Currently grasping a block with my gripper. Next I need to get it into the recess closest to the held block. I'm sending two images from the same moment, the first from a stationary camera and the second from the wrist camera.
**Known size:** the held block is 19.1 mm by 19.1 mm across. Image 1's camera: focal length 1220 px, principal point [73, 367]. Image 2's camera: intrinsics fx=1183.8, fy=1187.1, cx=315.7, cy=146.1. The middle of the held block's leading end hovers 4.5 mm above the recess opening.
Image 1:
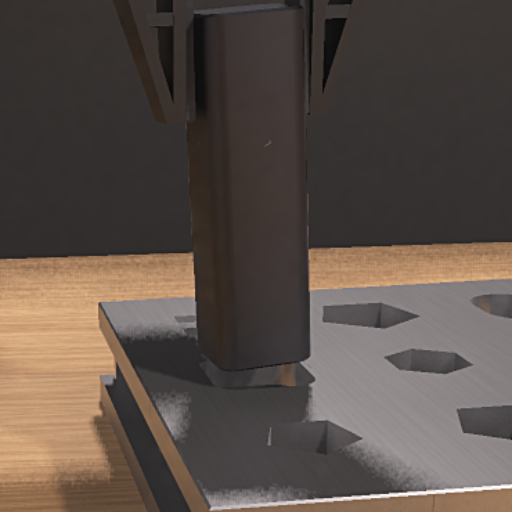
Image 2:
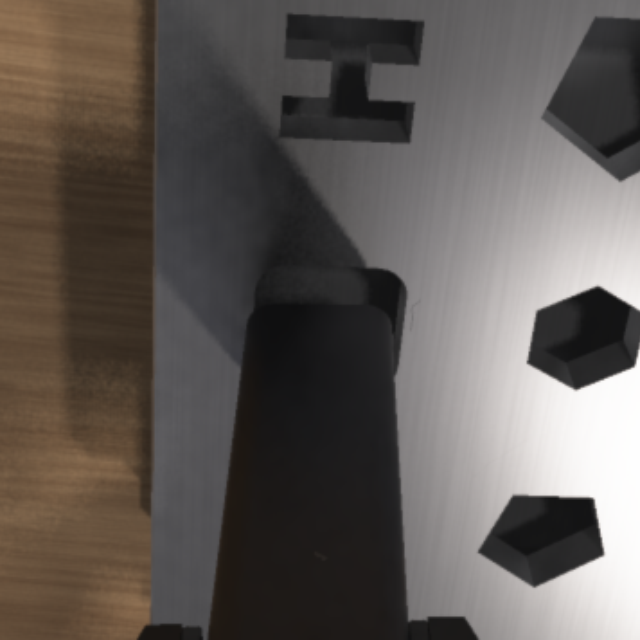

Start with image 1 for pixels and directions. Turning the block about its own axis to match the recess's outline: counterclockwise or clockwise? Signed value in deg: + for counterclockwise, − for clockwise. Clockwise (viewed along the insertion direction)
-5

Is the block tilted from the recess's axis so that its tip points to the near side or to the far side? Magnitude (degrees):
2 degrees to the far side

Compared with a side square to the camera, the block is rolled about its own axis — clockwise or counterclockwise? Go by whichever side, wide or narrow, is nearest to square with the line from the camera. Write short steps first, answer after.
Across its tip, its midline runs from [209, 359] to [296, 347]
Square to the camera, that would run from [207, 355] to [299, 351]
So it's rolled about 18° counterclockwise
Answer: counterclockwise

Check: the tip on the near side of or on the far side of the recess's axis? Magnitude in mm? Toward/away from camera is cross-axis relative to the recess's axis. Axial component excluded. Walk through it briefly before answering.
Image 1: tip at [253, 353], recess at [256, 371]
Image 2: tip at [319, 361], recess at [328, 329]
Let g be the gap along the axis, d the offset away from image 1's camera, and s the offset to the right in image 1
s ≈ -0.7 mm
In image 1 it looks 3.7 mm out along the axis: 0.95 g + 0.31 d = 3.7
In image 2 it looks 4.0 mm out along the axis: 0.59 g - 0.75 d + 0.31 s = 4.0
Solving: g = 4.6 mm, d = -2.0 mm
Answer: 2.0 mm to the near side
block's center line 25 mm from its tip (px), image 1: [248, 230]
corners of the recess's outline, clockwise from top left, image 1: [195, 360], [291, 354], [321, 384], [218, 391]
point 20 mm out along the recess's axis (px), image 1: [258, 275]
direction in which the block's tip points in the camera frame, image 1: [0.08, 0.94, 0.32]
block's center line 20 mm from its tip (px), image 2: [316, 466]
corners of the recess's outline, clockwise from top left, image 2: [256, 263], [410, 269], [395, 392], [249, 387]
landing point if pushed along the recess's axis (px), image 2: [318, 340]
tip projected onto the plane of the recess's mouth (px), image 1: [252, 375]

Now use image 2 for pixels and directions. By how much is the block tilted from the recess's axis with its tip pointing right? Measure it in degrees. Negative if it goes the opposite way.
3
